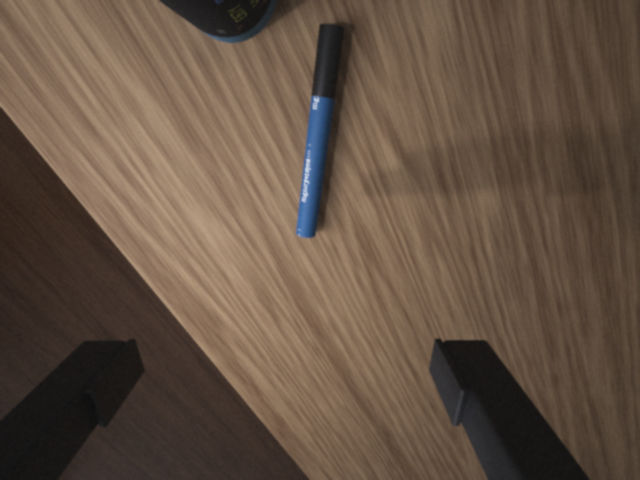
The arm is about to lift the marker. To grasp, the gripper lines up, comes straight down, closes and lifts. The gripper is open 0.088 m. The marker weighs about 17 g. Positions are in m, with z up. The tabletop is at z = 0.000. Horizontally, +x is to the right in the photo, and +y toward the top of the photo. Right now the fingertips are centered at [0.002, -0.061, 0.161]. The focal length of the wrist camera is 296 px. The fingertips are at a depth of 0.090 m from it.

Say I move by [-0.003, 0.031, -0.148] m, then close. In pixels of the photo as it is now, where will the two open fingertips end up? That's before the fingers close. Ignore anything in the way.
[240, 170] and [362, 169]

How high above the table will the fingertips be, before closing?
0.013 m

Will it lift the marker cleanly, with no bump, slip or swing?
No.
